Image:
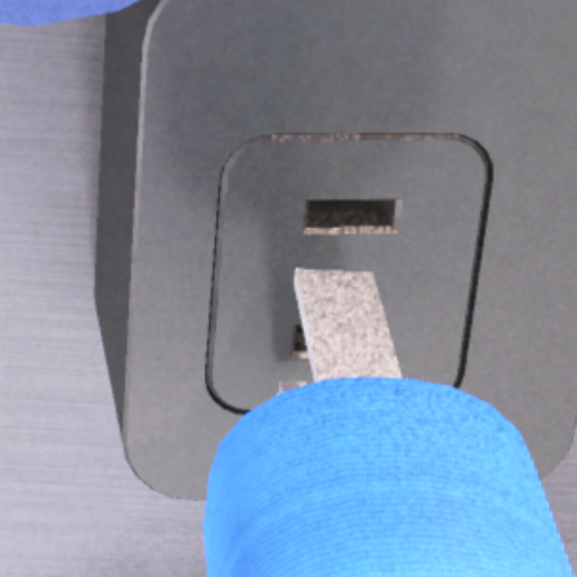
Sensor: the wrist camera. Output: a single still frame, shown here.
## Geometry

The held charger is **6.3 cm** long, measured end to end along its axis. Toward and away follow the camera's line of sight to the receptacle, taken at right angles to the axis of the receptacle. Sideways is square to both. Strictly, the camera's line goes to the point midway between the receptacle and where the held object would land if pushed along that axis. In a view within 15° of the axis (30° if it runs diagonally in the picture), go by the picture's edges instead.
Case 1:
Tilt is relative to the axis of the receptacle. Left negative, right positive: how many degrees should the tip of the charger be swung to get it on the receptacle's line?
-8°

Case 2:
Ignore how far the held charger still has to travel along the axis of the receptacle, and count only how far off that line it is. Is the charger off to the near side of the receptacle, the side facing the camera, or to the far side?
far

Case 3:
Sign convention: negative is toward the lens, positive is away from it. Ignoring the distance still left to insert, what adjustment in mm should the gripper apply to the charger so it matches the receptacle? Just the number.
-2

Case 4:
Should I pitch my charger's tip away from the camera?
Yes.

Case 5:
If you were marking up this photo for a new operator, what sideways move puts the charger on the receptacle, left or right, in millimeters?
Right, 3 mm
